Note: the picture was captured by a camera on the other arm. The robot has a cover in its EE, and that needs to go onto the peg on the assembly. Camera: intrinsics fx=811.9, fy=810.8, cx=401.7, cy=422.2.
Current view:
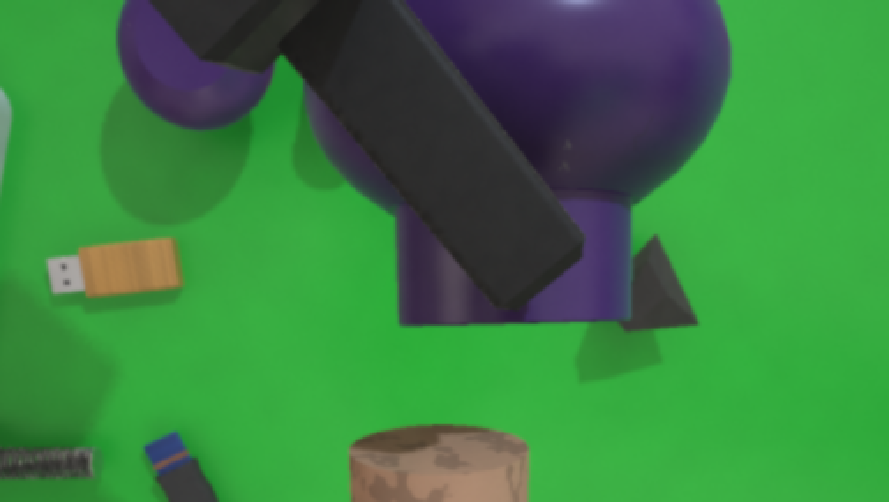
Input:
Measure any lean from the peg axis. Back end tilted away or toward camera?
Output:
away

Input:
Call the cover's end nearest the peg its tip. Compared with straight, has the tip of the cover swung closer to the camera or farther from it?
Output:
closer

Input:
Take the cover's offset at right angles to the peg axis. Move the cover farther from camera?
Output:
No

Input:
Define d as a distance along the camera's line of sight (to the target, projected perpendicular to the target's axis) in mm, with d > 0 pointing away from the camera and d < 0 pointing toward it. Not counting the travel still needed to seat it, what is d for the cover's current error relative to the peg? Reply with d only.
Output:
7

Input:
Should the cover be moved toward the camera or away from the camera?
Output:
toward the camera

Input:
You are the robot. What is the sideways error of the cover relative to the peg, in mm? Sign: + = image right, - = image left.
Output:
+9 mm
